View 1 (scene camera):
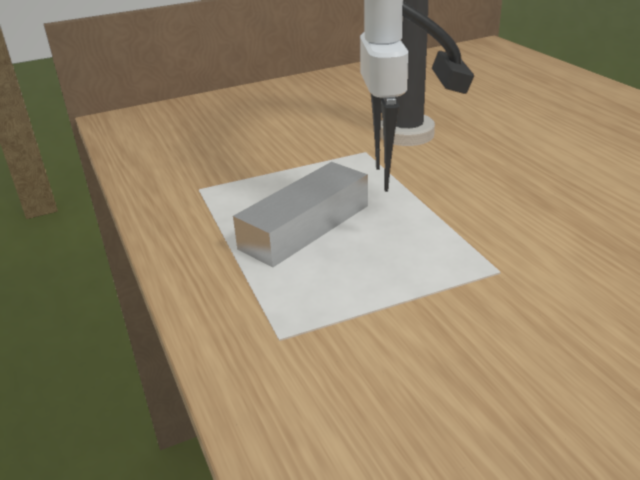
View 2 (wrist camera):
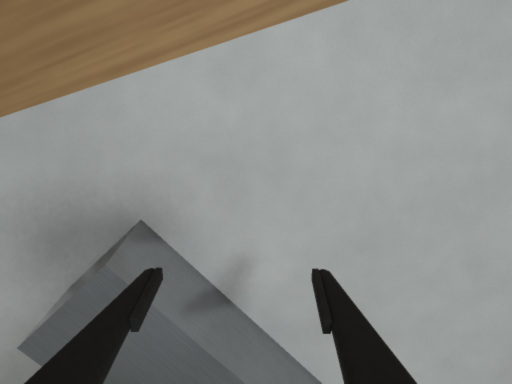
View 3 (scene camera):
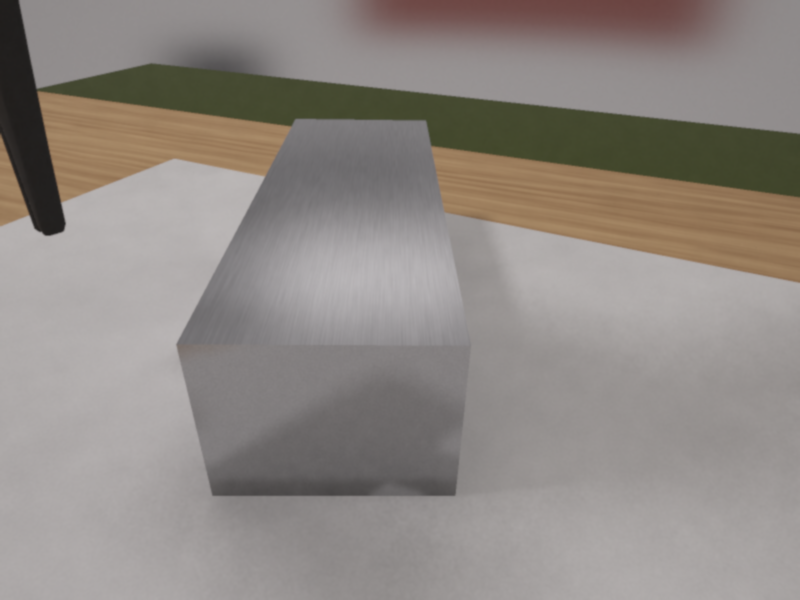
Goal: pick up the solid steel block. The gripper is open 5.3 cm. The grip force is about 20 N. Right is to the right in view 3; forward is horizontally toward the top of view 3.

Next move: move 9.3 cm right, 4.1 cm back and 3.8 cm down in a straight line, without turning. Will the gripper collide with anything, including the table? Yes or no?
Yes
